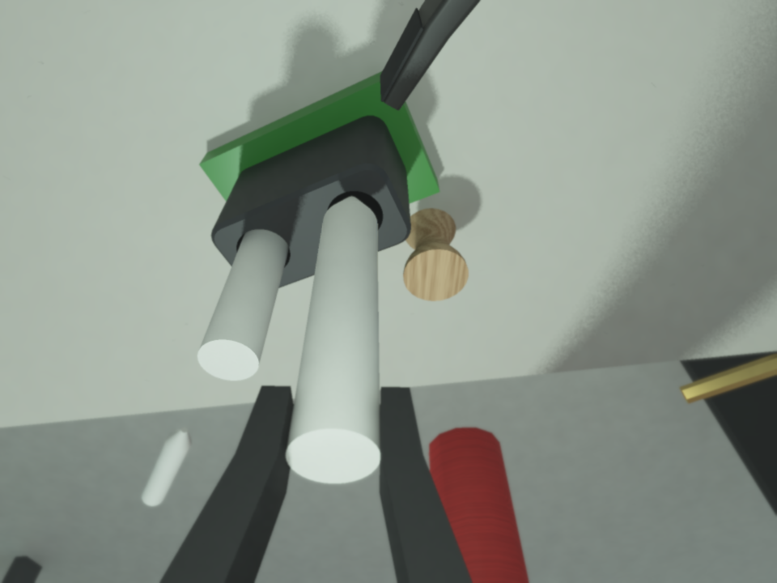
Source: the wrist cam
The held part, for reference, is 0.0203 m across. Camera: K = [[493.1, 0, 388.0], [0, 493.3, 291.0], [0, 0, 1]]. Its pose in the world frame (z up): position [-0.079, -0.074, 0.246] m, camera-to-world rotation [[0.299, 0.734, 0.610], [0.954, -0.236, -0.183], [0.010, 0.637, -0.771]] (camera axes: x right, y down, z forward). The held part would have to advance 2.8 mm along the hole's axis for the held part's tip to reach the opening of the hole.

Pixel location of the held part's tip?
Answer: [351, 202]
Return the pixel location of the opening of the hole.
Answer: [355, 216]
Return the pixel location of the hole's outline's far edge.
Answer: [352, 239]
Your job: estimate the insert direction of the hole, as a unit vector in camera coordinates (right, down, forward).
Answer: [-0.01, -0.64, 0.77]
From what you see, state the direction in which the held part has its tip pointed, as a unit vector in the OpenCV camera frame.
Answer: [-0.02, -0.62, 0.79]
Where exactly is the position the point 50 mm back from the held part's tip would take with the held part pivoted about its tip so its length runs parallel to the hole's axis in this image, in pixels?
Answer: [344, 279]
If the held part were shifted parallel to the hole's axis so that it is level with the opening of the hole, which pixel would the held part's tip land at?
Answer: [352, 198]
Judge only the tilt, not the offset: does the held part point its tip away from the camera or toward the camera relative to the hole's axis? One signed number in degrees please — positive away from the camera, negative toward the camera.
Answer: +2
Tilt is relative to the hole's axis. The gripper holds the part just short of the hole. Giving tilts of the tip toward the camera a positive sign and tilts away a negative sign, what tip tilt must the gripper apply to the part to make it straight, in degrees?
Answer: +2°
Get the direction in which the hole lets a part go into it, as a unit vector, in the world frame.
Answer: [0.00, 0.00, -1.00]
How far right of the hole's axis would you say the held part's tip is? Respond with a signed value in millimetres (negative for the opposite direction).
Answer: -1.8
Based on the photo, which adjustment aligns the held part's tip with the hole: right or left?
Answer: right
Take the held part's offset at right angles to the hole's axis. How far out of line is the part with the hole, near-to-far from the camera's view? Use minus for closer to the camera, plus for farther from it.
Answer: -8.0 mm
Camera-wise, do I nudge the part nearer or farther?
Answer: farther
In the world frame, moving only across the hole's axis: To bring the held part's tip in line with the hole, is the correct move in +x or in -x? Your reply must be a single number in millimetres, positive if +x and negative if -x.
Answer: +8.1
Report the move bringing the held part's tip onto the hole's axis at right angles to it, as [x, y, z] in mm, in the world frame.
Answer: [8.1, -1.7, 0.0]
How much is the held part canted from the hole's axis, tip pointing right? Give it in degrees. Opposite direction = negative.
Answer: -1
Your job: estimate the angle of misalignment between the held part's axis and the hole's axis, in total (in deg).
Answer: 2 degrees
